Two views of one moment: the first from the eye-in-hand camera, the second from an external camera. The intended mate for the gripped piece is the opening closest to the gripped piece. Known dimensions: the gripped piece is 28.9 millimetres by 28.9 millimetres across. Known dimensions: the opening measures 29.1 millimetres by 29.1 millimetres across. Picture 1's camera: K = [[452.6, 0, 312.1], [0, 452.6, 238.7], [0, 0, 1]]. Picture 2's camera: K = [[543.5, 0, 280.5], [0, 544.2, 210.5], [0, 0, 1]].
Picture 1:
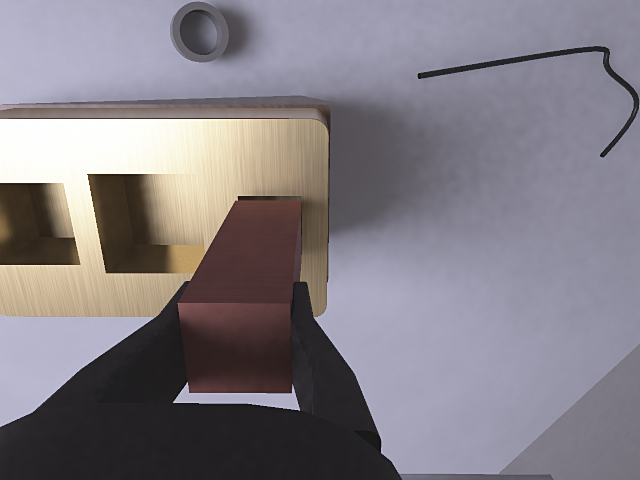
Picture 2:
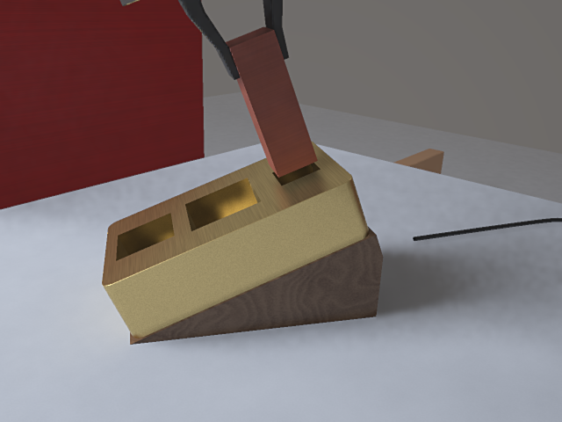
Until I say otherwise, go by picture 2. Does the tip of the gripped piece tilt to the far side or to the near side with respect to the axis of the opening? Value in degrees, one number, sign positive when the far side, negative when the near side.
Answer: +0.2

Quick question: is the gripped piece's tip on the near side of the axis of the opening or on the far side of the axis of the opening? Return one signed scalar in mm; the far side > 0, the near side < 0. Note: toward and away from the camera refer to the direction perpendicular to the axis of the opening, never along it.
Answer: 0
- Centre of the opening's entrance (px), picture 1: (270, 226)
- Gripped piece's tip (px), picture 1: (269, 230)
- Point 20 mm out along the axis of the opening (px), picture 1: (266, 242)
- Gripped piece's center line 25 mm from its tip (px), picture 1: (263, 253)
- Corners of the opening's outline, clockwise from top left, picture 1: (237, 195), (301, 196), (302, 254), (241, 254)
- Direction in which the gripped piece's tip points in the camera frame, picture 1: [0.01, -0.37, 0.93]
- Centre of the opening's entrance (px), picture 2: (295, 171)
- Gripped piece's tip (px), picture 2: (292, 162)
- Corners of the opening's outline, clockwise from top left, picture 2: (271, 172), (308, 157), (320, 169), (281, 185)
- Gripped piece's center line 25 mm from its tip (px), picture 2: (281, 130)
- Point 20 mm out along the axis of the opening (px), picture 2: (286, 145)
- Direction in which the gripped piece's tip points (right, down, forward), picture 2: [0.32, 0.84, 0.44]
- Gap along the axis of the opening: 6 mm
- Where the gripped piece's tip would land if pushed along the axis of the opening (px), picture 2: (295, 171)
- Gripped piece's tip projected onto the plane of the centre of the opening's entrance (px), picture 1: (270, 226)
